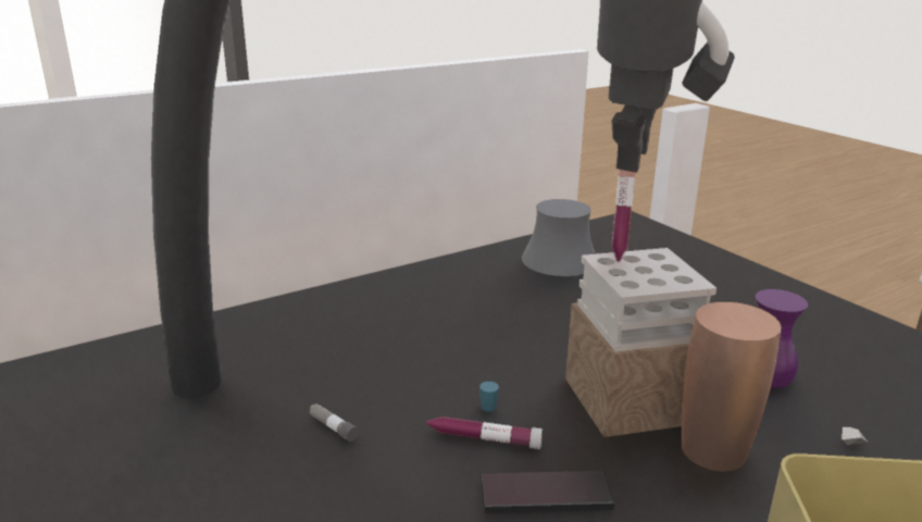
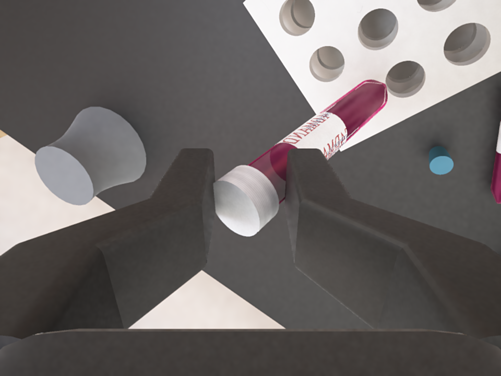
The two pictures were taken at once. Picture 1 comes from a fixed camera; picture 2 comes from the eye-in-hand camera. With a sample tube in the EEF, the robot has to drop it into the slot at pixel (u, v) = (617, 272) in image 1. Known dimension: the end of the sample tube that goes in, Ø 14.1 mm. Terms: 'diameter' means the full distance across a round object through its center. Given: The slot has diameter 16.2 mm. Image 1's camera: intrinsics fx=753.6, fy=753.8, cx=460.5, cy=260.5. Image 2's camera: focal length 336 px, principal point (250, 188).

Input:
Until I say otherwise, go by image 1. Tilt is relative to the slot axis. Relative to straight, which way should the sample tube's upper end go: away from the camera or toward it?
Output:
Its upper end should go toward the camera.
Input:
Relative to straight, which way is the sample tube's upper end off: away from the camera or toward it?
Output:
Its upper end is off away from the camera.
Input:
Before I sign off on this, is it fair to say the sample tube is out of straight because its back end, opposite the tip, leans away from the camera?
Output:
Yes
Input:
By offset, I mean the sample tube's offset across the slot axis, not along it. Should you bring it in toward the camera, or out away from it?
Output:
In toward the camera
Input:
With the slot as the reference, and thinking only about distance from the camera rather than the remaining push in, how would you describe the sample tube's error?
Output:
Further from the camera than the target
